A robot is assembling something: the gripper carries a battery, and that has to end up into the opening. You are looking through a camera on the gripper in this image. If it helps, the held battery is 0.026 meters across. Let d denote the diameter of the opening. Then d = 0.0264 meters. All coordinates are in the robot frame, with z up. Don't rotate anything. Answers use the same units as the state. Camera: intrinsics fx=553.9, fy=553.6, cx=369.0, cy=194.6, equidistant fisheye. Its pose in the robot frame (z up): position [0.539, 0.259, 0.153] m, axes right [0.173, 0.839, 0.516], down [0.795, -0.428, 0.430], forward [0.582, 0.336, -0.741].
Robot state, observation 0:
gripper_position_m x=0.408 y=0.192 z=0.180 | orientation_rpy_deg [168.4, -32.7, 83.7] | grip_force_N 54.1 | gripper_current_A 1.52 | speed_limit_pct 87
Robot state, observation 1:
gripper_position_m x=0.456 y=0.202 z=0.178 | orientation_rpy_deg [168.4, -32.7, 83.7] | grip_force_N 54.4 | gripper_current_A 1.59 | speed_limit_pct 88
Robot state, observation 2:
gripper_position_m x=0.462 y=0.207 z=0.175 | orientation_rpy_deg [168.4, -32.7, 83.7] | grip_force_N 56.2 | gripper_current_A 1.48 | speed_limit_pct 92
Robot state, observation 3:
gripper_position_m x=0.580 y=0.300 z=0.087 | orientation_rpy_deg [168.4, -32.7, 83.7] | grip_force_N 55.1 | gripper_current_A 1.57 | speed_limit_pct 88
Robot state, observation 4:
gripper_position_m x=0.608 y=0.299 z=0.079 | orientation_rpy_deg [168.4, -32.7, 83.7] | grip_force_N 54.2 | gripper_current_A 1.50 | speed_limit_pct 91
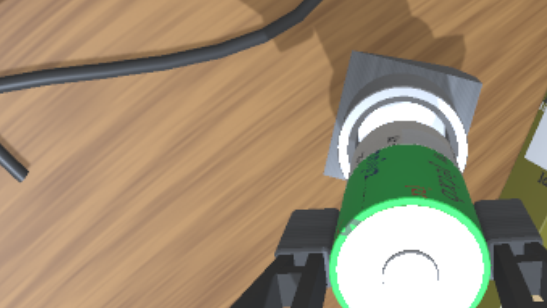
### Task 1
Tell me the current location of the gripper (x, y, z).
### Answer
x=0.608 y=0.299 z=0.079

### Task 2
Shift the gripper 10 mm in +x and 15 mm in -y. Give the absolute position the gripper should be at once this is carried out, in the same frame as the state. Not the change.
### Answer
x=0.618 y=0.284 z=0.079

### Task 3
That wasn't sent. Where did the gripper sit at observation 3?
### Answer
x=0.580 y=0.300 z=0.087

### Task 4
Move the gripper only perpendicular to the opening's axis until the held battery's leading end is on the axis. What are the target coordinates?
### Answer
x=0.608 y=0.299 z=0.079
